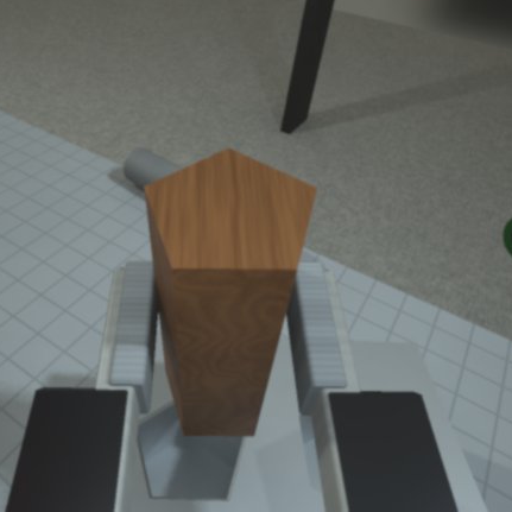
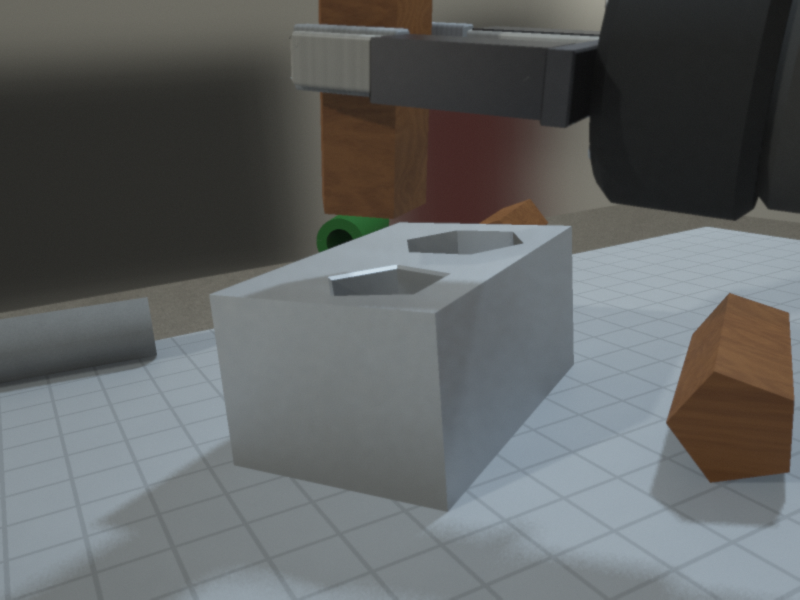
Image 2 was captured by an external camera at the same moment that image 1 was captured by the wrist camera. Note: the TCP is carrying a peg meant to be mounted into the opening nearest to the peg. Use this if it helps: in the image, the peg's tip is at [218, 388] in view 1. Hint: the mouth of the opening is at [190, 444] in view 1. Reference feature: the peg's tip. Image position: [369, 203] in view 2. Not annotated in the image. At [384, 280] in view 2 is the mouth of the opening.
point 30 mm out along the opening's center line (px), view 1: [196, 394]
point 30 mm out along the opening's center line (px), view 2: [375, 179]
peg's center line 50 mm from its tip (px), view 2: [370, 28]
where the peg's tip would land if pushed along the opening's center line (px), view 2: [375, 273]
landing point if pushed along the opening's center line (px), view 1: [212, 424]
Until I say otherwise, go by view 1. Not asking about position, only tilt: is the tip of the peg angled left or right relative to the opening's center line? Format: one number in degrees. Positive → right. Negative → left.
+2
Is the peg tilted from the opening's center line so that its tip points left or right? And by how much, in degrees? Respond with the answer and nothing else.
right, 2°
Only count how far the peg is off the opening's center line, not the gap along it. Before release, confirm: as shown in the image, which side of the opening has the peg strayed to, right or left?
Right
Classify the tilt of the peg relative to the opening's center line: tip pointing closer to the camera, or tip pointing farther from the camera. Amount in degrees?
farther, 9°
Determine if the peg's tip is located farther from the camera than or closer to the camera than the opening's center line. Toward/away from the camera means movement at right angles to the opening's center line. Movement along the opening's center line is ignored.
farther
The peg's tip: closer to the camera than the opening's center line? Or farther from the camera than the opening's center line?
farther
